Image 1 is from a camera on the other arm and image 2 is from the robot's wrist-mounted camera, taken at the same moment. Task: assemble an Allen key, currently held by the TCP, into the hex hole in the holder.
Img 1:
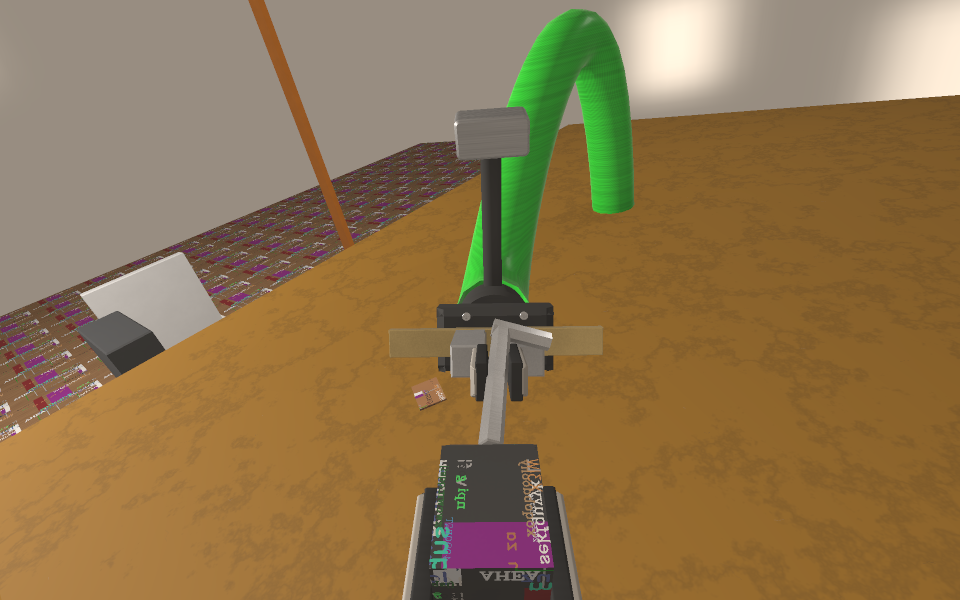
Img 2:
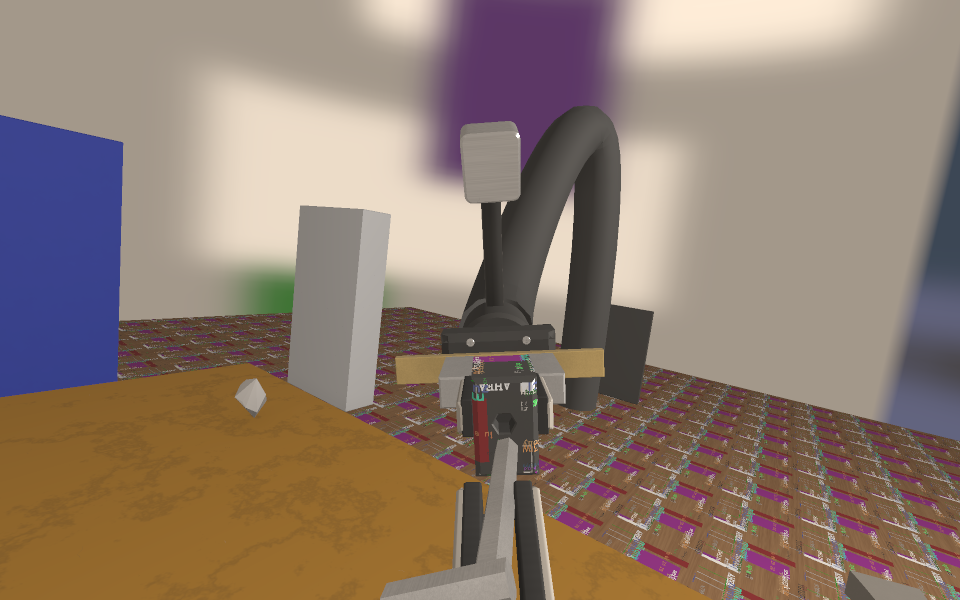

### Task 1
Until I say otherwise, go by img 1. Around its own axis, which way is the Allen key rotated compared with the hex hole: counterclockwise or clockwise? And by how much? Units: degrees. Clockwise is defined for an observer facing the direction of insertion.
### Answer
counterclockwise, 15°

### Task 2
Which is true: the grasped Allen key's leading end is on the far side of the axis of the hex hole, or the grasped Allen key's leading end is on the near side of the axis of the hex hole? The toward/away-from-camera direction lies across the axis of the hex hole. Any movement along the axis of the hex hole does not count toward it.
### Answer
far side

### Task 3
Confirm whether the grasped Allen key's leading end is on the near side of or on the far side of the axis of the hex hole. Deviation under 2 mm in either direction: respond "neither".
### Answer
far side

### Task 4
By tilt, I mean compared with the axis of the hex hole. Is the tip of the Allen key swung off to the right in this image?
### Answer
No.

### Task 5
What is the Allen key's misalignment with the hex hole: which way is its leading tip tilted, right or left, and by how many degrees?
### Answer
Left, 5 degrees

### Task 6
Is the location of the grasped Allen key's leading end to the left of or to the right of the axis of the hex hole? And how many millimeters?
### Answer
left, 0.1 mm

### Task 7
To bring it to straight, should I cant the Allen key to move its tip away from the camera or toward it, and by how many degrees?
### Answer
Tip toward the camera, 3°
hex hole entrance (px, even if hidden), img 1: (491, 482)
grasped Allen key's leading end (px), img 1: (490, 448)
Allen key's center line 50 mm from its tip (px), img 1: (499, 354)
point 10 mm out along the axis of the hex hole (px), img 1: (491, 456)
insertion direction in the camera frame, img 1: [-0.01, 0.50, -0.87]
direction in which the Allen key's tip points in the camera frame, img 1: [-0.10, 0.54, -0.84]
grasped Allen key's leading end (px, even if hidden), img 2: (506, 447)
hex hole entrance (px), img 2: (504, 423)
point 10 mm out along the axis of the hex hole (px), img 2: (505, 434)
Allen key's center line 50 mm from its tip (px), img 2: (496, 532)
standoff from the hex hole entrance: 15.5 mm
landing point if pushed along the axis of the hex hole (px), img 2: (504, 430)
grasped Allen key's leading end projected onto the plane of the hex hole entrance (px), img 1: (491, 488)
